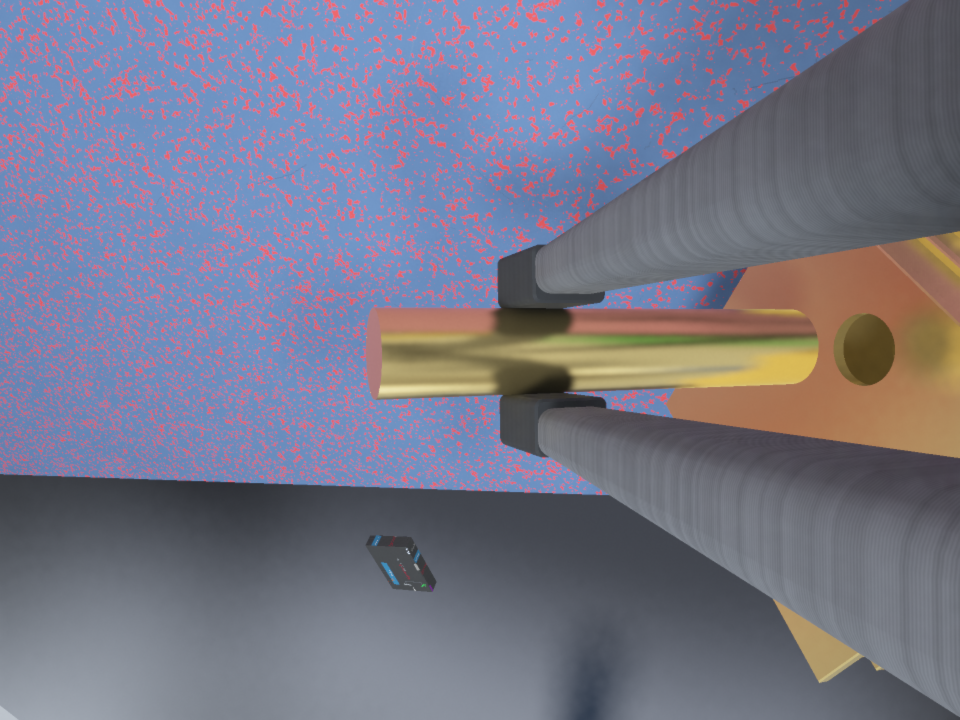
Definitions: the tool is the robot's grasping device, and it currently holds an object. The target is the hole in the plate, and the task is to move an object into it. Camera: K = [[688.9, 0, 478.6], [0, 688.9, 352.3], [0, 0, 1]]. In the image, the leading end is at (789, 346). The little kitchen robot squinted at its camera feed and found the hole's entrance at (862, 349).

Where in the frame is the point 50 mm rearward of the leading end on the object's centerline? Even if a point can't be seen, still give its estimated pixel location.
(600, 349)
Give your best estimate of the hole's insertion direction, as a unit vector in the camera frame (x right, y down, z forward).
[0.95, -0.02, 0.32]
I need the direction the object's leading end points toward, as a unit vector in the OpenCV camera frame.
[0.95, -0.02, 0.32]
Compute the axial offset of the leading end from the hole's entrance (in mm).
22.3 mm
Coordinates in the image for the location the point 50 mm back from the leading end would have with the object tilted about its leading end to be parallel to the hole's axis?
(600, 349)
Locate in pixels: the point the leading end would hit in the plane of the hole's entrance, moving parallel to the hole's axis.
(862, 345)
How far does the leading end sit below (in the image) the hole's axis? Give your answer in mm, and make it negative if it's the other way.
-1.0
